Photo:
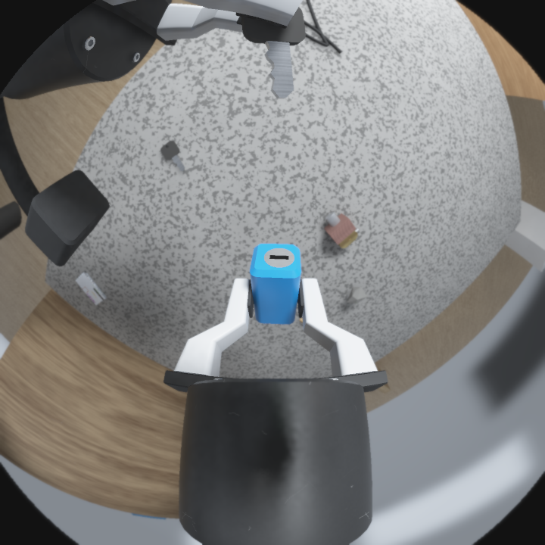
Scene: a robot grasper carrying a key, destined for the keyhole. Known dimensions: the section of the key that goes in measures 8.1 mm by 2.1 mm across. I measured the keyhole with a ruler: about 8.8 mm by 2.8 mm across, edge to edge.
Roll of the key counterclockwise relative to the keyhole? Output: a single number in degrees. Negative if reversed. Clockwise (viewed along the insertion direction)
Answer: 23
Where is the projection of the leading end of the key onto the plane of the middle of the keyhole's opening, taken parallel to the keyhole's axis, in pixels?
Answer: (279, 255)
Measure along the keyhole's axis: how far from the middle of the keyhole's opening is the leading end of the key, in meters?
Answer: 0.067 m
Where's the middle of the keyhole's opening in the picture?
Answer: (279, 257)
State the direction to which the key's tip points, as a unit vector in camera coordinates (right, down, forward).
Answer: [0.08, 0.77, 0.63]
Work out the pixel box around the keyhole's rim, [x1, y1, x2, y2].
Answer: [269, 255, 288, 259]
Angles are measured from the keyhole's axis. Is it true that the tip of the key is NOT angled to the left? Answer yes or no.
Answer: yes
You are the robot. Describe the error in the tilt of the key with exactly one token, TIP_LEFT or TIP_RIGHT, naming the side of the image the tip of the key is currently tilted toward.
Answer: TIP_RIGHT
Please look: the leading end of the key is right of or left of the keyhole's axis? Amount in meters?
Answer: 0.000 m
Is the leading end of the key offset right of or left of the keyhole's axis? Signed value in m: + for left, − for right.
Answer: 0.000
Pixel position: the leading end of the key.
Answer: (281, 98)
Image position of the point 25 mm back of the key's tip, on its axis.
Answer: (275, 36)
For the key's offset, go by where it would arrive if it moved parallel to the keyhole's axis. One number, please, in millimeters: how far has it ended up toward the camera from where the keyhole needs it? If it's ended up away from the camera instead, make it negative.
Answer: -1 mm
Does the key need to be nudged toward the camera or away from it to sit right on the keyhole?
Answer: Toward it
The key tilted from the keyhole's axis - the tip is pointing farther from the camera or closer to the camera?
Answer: closer
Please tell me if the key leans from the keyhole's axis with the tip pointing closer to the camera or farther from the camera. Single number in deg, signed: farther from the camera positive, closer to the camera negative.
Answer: -6
